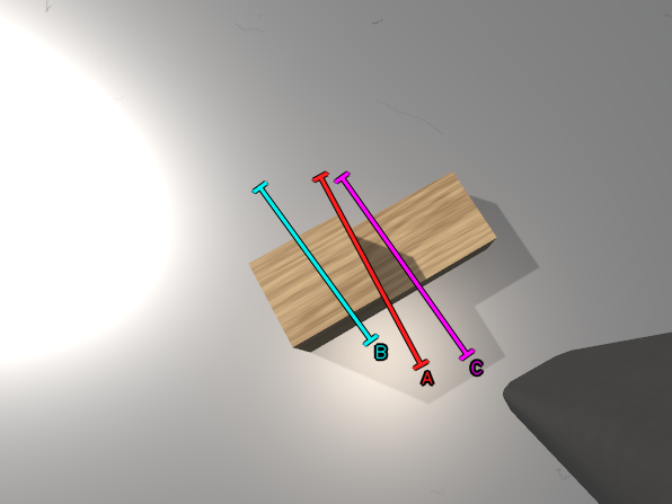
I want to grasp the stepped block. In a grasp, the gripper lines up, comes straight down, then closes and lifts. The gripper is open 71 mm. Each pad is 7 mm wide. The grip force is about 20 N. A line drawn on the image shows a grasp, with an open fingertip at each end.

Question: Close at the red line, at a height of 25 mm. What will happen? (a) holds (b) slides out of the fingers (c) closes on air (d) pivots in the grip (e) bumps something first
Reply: a
